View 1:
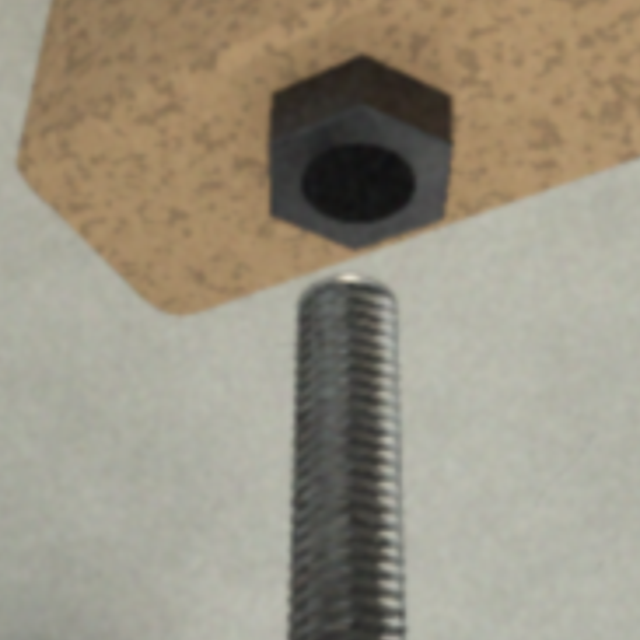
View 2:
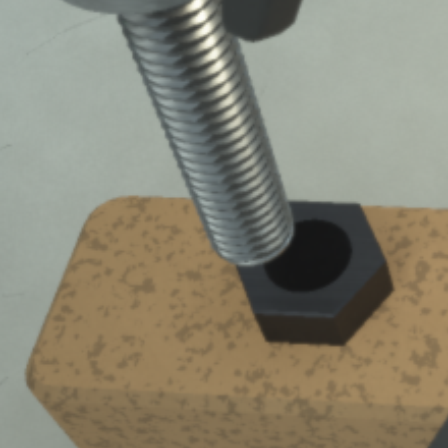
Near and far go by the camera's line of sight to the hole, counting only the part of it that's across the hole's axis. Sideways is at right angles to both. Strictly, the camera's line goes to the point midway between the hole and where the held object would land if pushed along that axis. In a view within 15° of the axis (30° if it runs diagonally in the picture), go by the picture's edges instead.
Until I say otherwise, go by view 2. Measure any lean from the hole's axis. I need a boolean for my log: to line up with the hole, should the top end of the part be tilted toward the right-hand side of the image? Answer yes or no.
no

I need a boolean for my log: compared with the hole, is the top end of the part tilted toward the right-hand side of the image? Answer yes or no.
yes

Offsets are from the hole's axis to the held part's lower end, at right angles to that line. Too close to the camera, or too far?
Too close.

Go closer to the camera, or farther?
Farther.

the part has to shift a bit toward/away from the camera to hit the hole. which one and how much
away, 3 mm

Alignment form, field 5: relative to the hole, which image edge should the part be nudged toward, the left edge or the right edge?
Right edge

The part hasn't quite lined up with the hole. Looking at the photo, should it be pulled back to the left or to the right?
It should be pulled back to the right.

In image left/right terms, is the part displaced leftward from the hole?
Yes
